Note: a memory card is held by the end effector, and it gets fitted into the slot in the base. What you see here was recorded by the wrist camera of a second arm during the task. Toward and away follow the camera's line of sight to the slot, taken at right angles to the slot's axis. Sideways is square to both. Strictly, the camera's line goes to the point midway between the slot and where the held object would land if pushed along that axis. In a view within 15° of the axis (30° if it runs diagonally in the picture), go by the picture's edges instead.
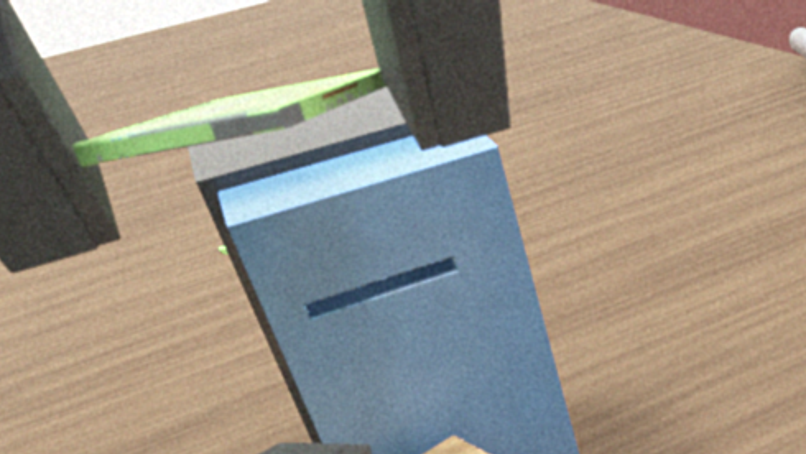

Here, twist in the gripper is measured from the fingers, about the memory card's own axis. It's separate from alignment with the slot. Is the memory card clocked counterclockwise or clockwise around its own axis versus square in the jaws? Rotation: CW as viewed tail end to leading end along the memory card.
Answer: clockwise
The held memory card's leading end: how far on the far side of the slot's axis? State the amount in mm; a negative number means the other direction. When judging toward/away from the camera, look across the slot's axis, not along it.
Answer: -35.3
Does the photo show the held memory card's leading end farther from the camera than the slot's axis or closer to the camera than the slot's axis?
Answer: closer
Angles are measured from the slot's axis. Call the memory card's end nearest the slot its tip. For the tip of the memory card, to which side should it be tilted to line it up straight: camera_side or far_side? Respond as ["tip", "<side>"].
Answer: ["tip", "camera_side"]
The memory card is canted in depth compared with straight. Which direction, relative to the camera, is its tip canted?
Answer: Away from the camera
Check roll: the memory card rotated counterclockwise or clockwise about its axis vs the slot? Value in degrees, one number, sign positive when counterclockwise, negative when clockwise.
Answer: 0.0
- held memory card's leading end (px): (303,92)
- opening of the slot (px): (383,287)
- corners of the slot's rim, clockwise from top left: (305,305), (453,257), (457,270), (310,318)
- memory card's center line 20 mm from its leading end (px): (228,118)
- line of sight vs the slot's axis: 22.8°
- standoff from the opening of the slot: 16.9 mm
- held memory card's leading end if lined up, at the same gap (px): (405,327)
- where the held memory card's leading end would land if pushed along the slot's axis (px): (286,67)
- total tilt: 30.1°
